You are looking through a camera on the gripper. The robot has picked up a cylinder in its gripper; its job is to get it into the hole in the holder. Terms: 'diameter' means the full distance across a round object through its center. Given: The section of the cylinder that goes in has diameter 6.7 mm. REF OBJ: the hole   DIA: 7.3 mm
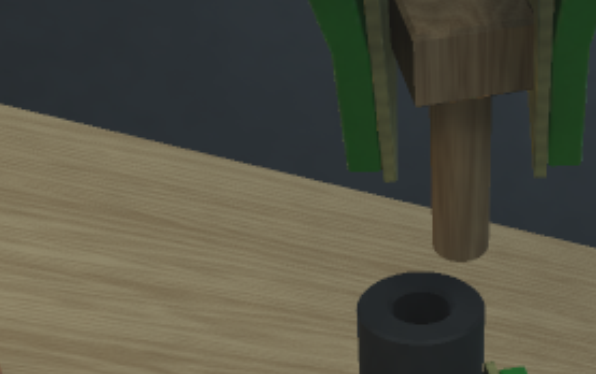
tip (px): (460, 242)
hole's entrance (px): (420, 304)
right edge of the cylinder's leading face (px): (488, 242)
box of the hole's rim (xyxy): [391, 288, 450, 321]
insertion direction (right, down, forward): [-0.03, 0.78, 0.62]
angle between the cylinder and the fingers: 9°
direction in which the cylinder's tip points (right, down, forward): [-0.02, 0.66, 0.75]
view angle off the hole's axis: 56°
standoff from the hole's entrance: 9.5 mm
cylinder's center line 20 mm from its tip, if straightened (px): (463, 85)
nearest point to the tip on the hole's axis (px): (420, 238)
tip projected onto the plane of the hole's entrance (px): (459, 309)

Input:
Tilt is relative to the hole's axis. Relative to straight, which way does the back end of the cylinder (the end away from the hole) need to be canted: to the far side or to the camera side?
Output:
Far side

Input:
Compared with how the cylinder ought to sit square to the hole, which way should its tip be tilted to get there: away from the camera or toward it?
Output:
Toward it

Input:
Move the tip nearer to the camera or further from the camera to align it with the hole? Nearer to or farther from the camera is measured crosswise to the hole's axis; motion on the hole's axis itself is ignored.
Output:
further

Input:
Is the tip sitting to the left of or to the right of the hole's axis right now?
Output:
right

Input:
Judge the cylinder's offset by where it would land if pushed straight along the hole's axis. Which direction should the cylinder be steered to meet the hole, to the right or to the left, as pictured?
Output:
It should be steered to the left.
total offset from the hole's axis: 4.8 mm
